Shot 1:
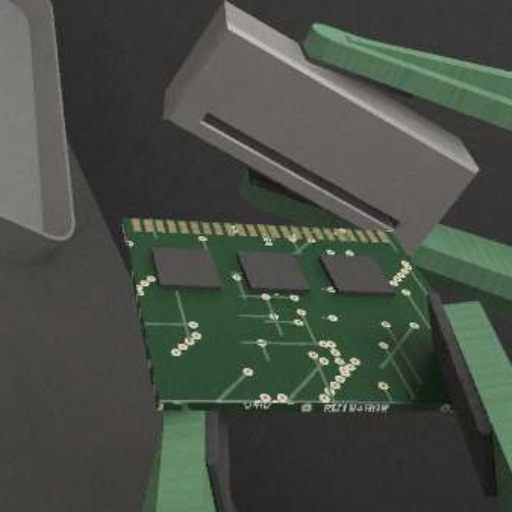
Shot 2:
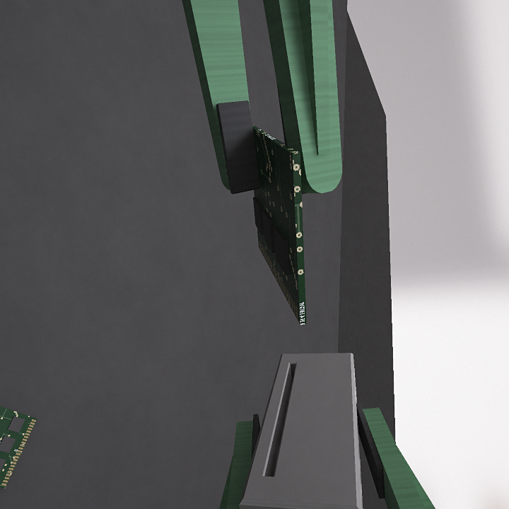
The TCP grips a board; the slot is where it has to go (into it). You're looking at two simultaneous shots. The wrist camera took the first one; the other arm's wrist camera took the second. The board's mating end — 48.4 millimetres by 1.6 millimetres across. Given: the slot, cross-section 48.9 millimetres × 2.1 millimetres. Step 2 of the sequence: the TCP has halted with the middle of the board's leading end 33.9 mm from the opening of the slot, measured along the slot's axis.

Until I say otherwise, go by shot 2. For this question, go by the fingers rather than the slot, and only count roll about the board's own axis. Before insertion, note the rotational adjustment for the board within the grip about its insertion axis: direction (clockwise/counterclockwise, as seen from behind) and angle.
Counterclockwise, 19°
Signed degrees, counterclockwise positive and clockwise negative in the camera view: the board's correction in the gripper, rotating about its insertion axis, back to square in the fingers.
19°
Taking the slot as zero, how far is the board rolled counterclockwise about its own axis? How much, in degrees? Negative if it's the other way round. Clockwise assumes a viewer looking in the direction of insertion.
22
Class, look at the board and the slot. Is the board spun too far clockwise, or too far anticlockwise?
anticlockwise
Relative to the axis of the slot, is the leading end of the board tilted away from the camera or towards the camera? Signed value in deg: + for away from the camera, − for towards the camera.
11
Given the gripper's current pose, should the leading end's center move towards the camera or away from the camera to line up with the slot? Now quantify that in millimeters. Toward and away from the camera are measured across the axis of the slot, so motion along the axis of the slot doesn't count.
towards, 13.3 mm
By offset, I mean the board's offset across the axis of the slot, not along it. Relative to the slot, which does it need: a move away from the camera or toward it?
toward
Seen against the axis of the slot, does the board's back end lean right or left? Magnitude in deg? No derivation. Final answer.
right, 3°
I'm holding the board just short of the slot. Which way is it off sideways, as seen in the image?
Right.
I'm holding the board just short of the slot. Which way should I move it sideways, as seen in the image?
Left.
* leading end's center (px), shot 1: x=260, y=228
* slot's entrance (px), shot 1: x=302, y=173
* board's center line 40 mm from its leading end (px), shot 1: x=338, y=399
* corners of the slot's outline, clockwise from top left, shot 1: x=207, y=114, x=399, y=223, x=393, y=230, x=202, y=121
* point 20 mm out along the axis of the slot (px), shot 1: x=314, y=224
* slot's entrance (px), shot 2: x=283, y=407
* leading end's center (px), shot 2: x=278, y=279
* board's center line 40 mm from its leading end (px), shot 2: x=268, y=141
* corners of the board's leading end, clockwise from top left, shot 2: x=259, y=248, x=263, y=247, x=305, y=323, x=299, y=324
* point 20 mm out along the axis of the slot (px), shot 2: x=275, y=344
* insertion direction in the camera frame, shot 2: [0.13, 0.96, 0.25]
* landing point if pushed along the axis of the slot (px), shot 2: x=290, y=380
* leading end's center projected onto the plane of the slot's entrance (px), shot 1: x=249, y=140
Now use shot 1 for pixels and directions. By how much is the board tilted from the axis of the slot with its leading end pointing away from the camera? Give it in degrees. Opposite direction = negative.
-3
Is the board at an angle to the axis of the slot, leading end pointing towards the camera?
yes
